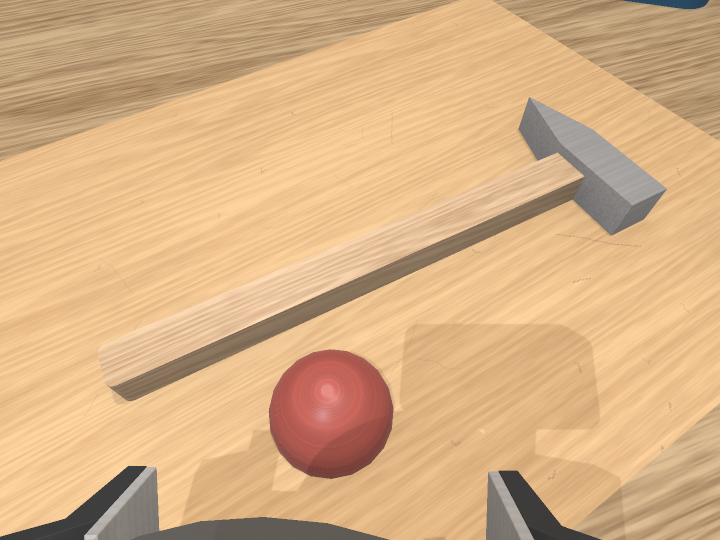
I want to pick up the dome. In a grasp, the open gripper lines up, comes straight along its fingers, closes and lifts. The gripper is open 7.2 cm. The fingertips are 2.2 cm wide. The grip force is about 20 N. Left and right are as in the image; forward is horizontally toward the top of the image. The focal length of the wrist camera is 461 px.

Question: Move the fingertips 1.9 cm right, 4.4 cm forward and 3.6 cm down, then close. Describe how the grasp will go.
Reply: A finger hits the dome on the way in.
